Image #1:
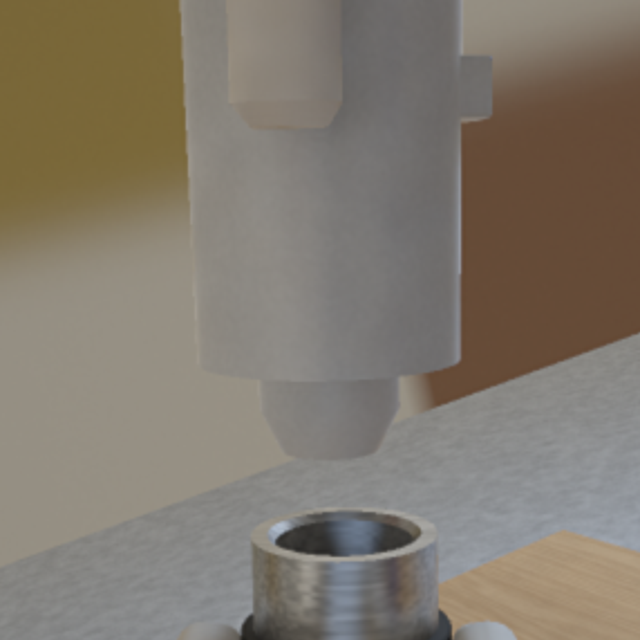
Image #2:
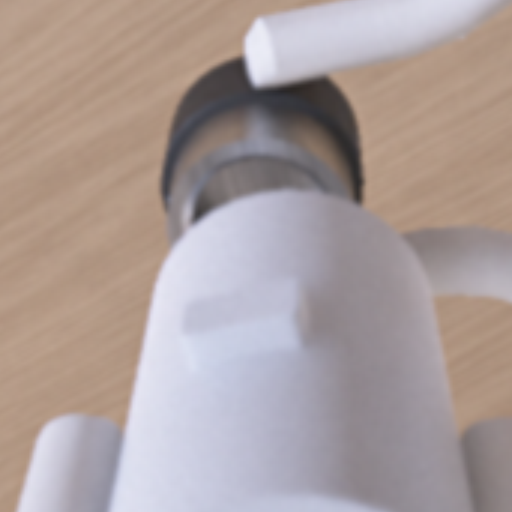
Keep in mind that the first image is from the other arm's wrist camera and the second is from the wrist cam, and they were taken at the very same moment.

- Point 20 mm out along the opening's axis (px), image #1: [340, 351]
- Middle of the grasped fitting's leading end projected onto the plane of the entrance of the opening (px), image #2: [293, 232]
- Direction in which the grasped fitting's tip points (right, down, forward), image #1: [0.02, 0.99, 0.16]
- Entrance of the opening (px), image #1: [344, 532]
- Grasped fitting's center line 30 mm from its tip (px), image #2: [292, 436]
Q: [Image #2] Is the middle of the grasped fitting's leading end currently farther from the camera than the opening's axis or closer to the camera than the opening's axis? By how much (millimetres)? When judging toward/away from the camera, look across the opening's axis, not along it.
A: Farther, 0.6 mm
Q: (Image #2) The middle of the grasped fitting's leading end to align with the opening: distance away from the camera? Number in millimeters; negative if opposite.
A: -0.6
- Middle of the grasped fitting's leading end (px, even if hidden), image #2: [293, 274]
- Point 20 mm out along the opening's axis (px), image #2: [255, 314]
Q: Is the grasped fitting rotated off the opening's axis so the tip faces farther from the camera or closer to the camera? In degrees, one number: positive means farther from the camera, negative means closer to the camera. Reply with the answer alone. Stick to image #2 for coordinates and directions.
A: 0
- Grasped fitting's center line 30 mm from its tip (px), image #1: [324, 158]
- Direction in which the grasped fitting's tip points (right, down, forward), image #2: [0.01, -0.35, 0.94]
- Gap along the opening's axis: 10.1 mm
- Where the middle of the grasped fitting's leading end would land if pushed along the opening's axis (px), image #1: [332, 541]
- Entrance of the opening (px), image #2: [260, 226]
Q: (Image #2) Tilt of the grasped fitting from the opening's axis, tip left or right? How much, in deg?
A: 0°
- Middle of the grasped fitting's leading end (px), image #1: [330, 448]
